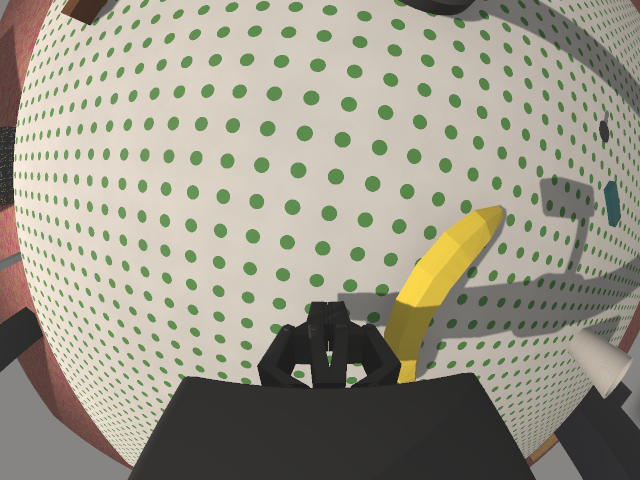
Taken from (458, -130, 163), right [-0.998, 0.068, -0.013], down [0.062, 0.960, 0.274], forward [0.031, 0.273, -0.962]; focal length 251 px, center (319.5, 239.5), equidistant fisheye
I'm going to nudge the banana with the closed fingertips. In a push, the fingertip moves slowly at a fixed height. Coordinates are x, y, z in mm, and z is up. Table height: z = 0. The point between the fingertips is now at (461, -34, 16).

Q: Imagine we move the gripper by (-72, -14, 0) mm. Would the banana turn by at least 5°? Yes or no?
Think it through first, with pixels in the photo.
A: The push goes from (327, 315) to (428, 288).
In the photo, it goes mostly right.
The center of mass is at (427, 306).
The push's line passes above the center of mass.
Pushing right, above the center of mass, turns it clockwise.
Answer: Yes

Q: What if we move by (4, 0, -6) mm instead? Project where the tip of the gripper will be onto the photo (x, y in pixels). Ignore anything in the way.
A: (322, 310)
